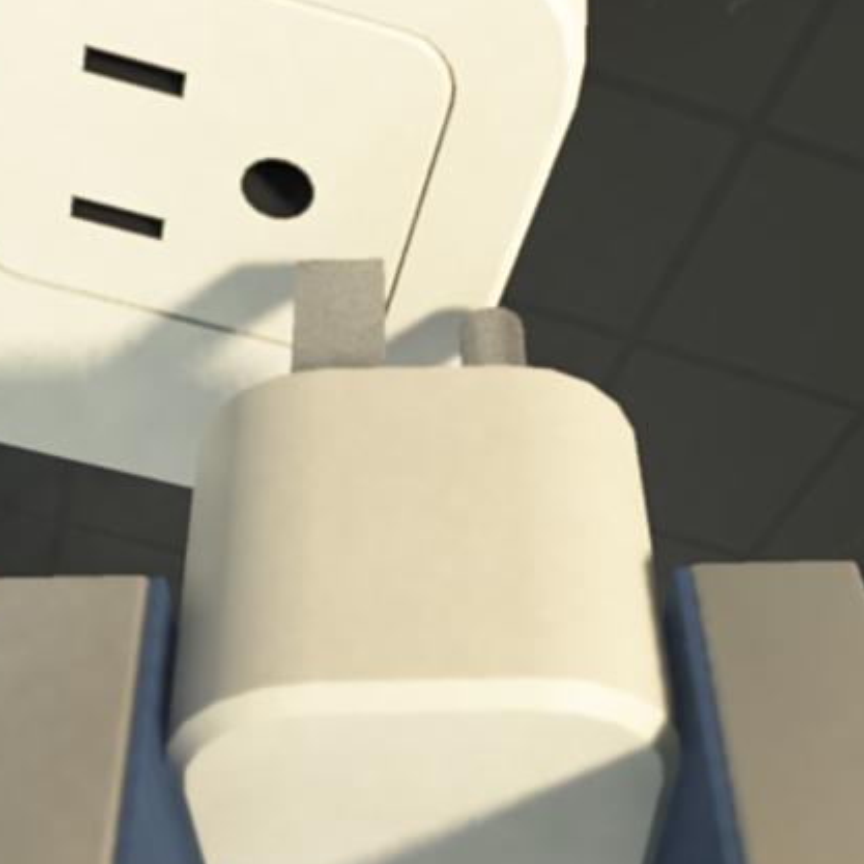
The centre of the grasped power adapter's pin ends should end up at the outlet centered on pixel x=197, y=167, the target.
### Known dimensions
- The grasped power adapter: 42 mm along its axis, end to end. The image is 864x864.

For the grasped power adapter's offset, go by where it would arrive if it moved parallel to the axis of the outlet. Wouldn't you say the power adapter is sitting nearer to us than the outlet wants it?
No
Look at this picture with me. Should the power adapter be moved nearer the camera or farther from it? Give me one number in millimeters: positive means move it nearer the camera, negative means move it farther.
+7.5 mm
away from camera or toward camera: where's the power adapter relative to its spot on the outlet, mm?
away from camera, 7.5 mm
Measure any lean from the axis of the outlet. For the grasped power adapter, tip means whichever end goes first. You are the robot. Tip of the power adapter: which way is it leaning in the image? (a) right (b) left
b
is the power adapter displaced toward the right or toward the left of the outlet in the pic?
toward the right
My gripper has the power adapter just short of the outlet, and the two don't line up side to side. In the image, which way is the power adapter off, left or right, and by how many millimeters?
Right, 17.9 mm
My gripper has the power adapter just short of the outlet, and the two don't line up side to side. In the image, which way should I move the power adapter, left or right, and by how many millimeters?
Left, 17.9 mm
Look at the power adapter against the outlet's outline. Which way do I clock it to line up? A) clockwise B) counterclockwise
A
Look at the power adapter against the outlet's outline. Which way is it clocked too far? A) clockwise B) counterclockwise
B
